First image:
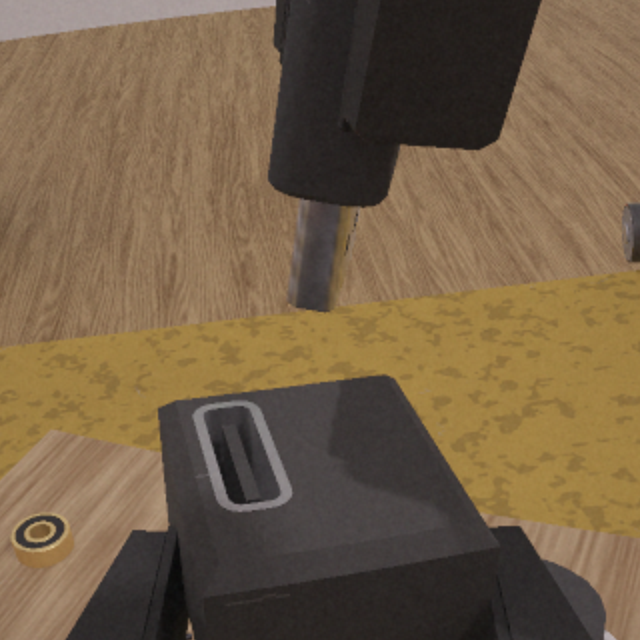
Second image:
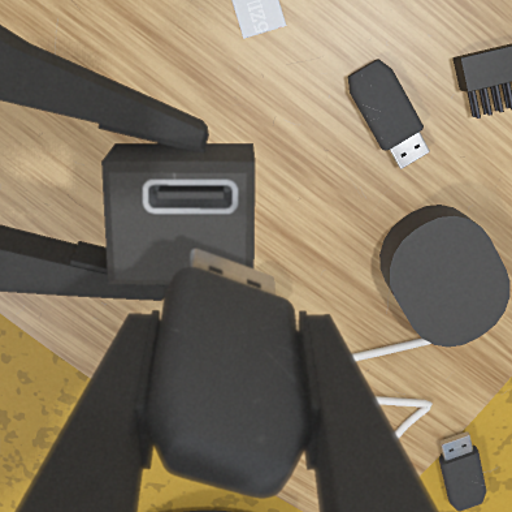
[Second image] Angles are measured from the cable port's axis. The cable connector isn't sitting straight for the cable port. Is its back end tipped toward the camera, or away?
Away
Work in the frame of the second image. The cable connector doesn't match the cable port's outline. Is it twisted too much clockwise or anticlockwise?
clockwise
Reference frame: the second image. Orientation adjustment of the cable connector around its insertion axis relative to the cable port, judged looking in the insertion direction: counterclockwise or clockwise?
counterclockwise
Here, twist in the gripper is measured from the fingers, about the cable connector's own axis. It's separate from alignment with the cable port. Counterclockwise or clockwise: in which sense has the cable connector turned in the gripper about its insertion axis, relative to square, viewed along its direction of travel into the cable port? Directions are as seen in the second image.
Clockwise
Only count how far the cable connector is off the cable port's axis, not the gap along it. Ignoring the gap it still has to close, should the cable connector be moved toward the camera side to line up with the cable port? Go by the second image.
Yes
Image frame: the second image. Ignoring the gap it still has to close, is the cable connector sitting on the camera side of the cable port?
No
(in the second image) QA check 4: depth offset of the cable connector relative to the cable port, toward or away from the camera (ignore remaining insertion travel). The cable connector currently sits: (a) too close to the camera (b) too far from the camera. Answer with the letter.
b
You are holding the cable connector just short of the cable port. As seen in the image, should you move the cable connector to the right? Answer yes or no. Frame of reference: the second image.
No
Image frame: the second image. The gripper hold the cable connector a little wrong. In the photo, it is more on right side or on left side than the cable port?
Right side
